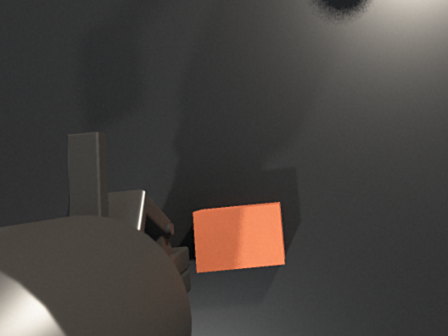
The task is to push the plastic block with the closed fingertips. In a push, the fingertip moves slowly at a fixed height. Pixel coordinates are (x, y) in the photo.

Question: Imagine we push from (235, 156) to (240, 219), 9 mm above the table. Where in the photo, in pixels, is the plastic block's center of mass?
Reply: (240, 235)

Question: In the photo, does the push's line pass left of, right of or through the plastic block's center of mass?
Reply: Through it

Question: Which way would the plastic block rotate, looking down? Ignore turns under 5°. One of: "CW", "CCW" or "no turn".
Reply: no turn
